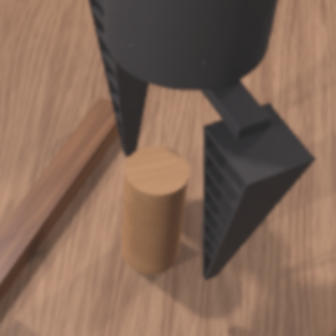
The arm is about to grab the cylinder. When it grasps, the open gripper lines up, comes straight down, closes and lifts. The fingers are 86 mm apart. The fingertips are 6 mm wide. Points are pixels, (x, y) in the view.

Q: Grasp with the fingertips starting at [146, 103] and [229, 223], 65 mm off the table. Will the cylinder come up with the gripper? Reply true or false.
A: false
